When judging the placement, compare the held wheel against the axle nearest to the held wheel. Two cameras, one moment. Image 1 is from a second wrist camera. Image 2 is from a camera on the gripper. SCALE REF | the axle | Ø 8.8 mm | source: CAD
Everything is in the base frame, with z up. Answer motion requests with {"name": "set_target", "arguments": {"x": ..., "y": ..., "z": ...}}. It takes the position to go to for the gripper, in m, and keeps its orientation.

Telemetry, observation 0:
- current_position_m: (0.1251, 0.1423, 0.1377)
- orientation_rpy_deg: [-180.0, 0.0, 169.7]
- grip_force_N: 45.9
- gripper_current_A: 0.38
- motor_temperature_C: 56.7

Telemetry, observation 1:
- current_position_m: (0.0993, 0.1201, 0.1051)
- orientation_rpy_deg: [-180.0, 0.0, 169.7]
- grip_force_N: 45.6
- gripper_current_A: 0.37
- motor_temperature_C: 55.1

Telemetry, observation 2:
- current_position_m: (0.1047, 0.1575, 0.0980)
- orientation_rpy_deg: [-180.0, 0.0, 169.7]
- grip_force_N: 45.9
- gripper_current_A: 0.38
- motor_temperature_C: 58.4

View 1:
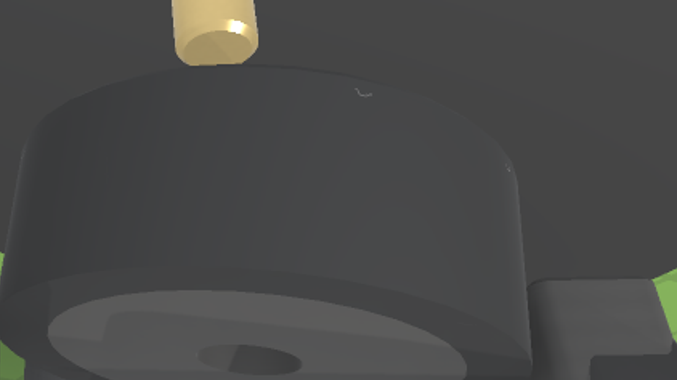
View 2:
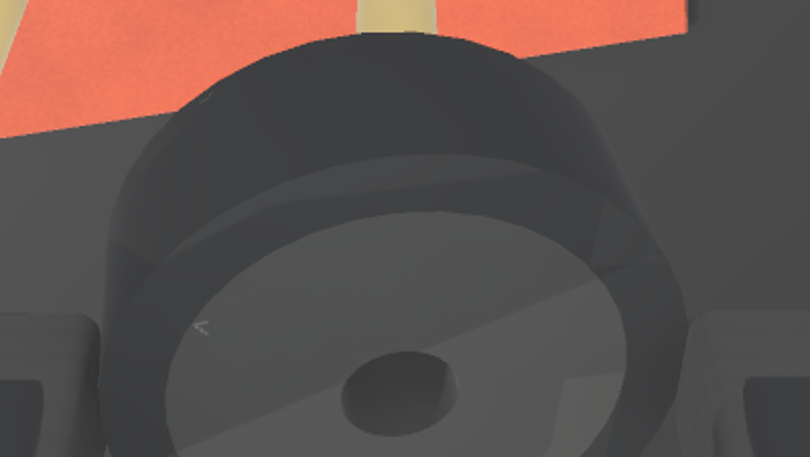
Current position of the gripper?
(0.1047, 0.1575, 0.0980)
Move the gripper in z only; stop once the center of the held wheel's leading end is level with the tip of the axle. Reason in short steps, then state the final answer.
Now at (0.1047, 0.1575, 0.0980)
Move by (0.0000, 0.0000, -0.0161)
x: 0.1047 + 0.0000 = 0.1047
y: 0.1575 + 0.0000 = 0.1575
z: 0.0980 - 0.0161 = 0.0819
So: {"name": "set_target", "arguments": {"x": 0.1047, "y": 0.1575, "z": 0.0819}}
